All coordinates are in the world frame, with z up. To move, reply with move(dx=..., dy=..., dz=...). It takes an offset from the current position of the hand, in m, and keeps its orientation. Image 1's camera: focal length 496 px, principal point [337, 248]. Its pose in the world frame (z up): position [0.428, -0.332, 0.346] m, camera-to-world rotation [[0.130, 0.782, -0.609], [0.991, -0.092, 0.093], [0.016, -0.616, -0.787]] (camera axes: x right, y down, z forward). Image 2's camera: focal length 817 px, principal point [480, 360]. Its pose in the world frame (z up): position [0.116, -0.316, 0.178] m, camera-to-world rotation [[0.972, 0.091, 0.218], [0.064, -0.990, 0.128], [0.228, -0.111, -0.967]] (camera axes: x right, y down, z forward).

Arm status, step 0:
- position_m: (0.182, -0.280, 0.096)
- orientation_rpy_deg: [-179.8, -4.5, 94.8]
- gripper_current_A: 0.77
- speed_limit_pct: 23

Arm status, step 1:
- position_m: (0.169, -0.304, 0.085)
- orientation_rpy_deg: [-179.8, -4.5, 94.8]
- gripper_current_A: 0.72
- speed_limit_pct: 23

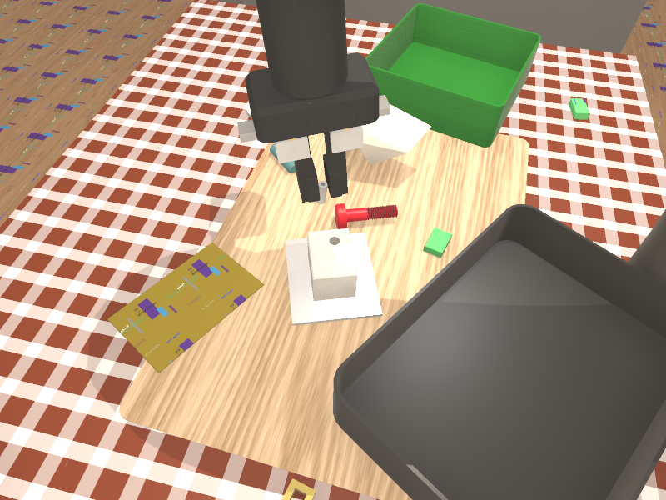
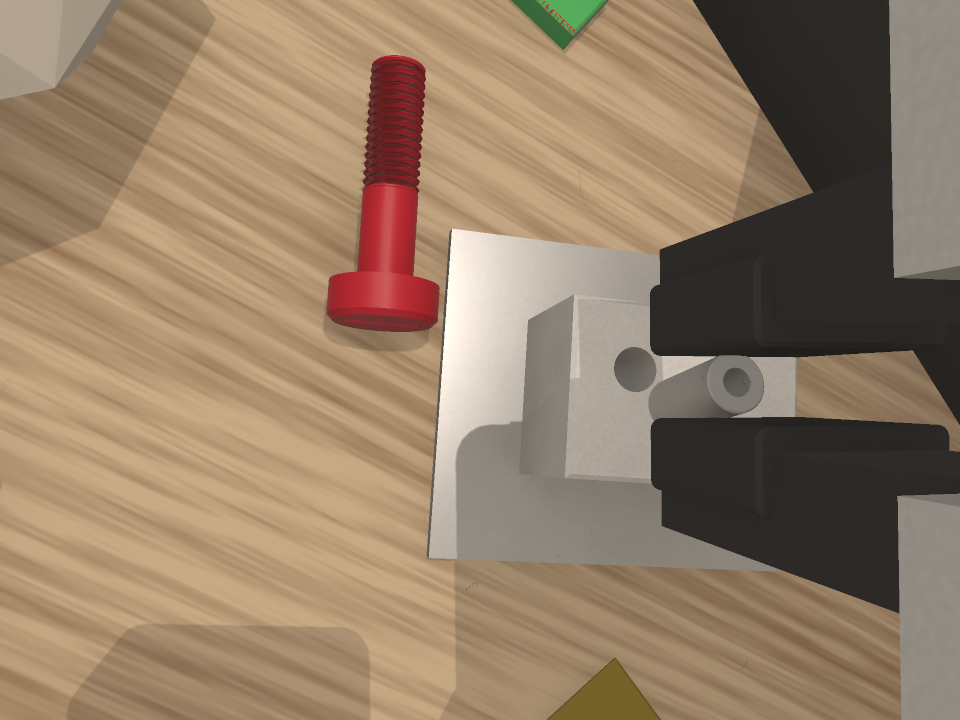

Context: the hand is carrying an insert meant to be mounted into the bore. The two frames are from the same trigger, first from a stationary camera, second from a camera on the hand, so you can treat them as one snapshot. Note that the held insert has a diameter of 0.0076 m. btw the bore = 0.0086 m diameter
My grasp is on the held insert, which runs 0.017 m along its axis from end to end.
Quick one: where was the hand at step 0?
(0.182, -0.280, 0.096)

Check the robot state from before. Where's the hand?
(0.169, -0.304, 0.085)

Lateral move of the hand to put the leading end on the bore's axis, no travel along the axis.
move(dx=0.010, dy=0.010, dz=0.000)
